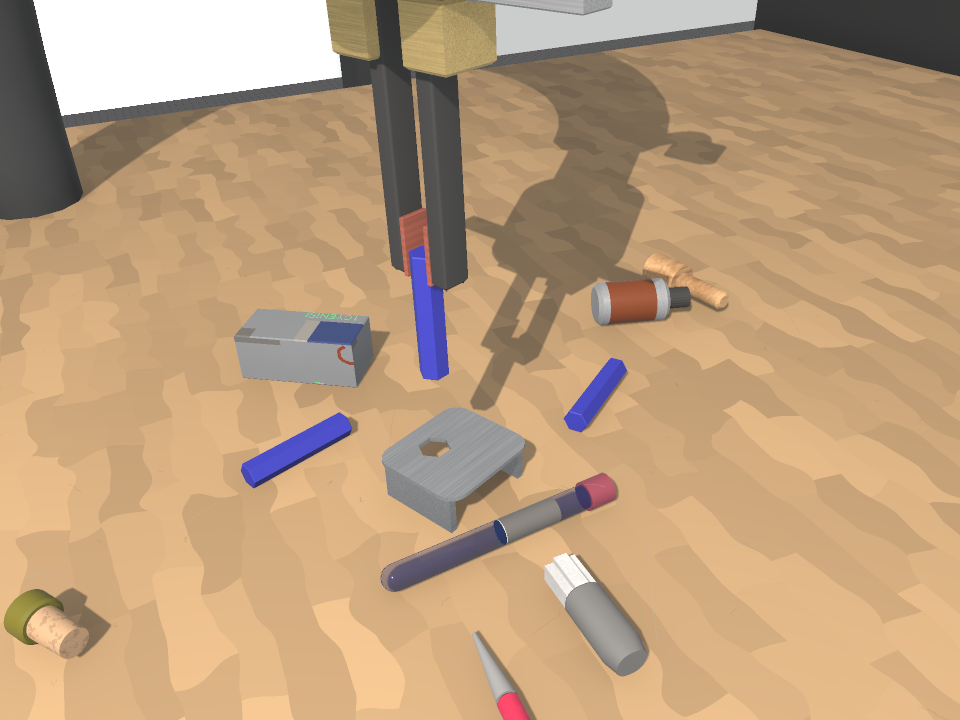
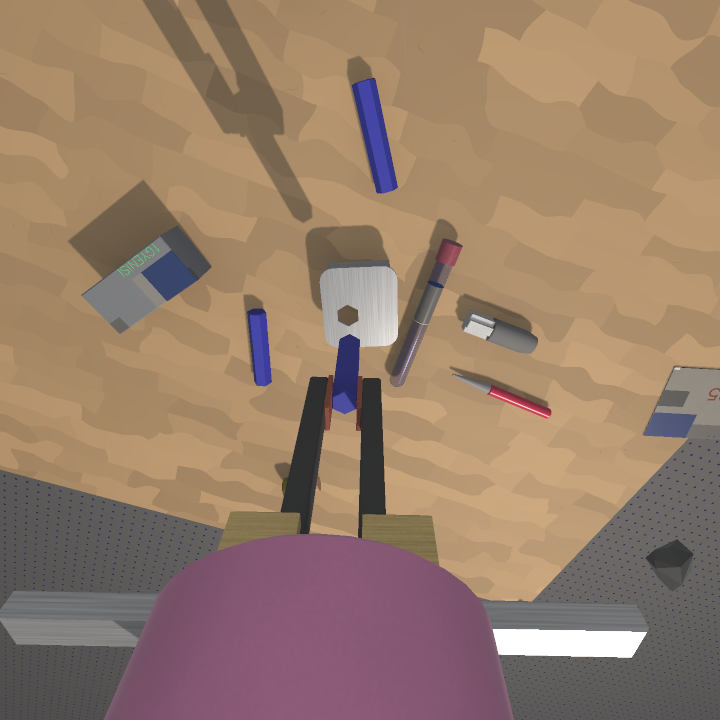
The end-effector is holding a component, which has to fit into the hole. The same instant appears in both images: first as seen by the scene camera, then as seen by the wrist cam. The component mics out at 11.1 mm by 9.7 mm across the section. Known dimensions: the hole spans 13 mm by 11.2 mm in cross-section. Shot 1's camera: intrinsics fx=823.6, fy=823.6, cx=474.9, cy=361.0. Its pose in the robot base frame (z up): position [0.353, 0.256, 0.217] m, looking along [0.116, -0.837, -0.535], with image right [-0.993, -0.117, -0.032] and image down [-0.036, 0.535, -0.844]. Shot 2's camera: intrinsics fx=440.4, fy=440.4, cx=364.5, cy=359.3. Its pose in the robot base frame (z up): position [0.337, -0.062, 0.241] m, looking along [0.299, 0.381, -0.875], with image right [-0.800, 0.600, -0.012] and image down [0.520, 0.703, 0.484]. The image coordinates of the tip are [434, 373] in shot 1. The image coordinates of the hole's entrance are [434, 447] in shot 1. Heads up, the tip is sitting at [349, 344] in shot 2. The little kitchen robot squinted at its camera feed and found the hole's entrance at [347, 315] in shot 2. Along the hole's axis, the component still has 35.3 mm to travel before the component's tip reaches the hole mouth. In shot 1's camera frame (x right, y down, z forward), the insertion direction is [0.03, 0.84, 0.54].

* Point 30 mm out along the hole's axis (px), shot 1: [429, 383]
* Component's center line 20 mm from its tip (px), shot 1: [430, 325]
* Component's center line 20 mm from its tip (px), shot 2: [347, 365]
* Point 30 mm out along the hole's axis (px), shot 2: [345, 340]
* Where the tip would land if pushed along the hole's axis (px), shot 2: [352, 314]
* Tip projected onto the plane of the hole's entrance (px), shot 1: [439, 449]

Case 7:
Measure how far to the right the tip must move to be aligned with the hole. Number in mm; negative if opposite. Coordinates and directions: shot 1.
-2.0

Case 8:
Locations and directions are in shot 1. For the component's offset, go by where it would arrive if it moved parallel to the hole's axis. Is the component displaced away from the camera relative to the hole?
No

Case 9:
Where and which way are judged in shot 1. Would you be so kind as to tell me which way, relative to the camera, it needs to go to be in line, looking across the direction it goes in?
Away from the camera

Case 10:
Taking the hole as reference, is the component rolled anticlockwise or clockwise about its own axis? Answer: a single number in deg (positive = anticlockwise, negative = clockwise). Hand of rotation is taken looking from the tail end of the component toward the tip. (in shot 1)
-4

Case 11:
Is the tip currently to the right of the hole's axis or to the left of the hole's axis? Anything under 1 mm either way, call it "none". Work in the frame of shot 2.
Right

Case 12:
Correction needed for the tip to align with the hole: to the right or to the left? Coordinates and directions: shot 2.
Left
